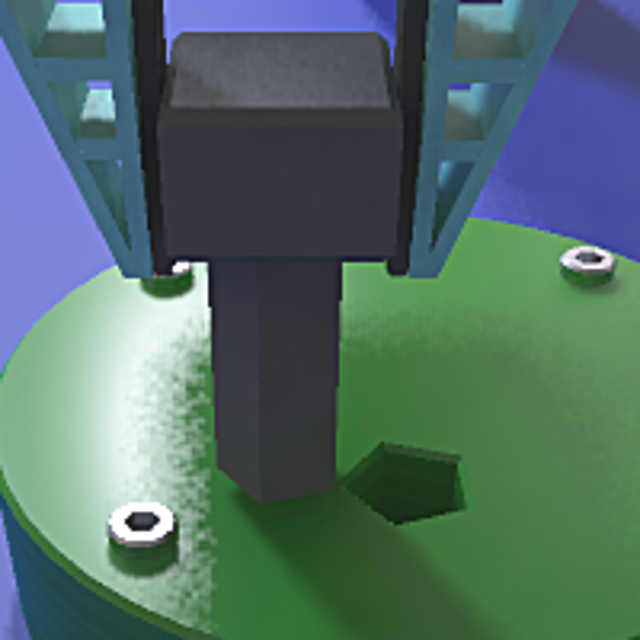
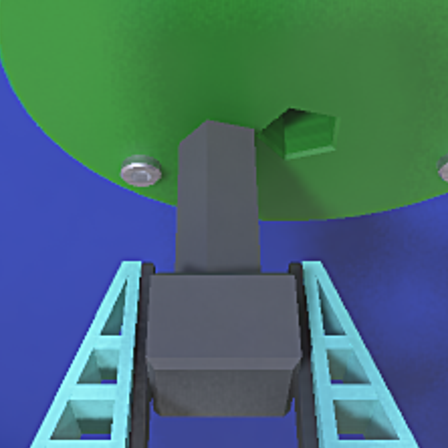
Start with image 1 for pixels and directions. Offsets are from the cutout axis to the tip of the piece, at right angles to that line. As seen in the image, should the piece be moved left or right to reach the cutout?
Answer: Right
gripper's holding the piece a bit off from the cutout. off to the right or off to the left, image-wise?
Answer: to the left
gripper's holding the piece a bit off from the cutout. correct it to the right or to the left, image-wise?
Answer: to the right
